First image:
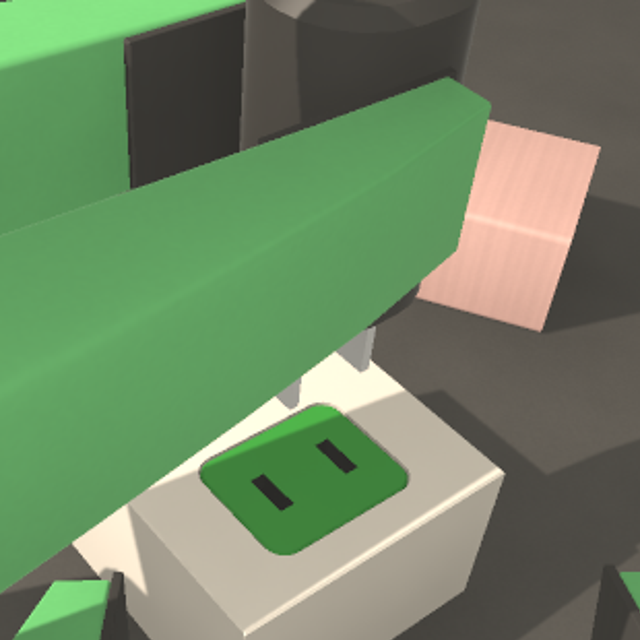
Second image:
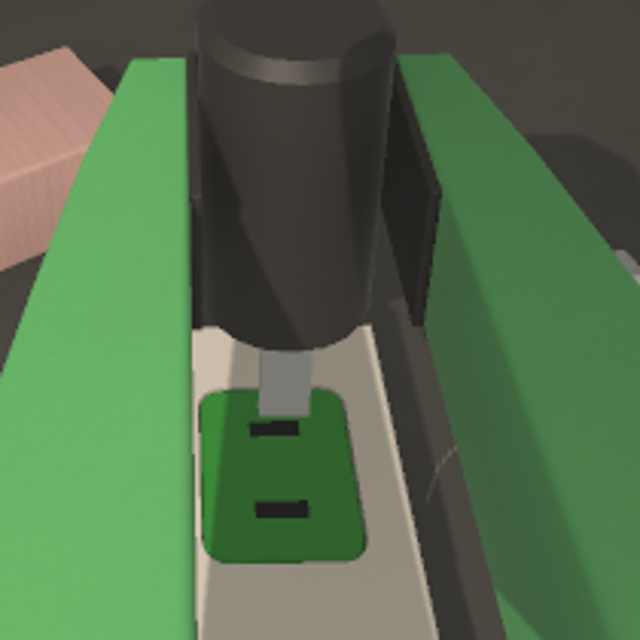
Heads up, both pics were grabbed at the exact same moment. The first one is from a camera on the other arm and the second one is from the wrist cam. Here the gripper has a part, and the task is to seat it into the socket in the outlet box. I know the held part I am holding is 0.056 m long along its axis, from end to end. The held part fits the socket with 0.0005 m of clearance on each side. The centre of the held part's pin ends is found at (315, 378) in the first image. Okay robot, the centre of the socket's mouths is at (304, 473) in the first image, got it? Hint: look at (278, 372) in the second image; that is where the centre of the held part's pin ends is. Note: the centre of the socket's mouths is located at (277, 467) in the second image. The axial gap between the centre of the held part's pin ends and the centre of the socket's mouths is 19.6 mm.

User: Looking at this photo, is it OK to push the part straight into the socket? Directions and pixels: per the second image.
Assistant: Yes. It's lined up and straight, so slide it straight in.
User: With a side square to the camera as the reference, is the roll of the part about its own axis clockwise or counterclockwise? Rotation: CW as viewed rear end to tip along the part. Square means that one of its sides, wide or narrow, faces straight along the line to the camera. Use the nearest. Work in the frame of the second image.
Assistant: counterclockwise
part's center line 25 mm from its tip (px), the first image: (334, 226)
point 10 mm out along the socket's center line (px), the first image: (310, 428)
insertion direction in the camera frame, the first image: [-0.05, 0.65, 0.76]
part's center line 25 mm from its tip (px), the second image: (285, 229)
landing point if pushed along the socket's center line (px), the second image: (274, 467)
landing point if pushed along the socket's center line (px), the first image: (302, 472)
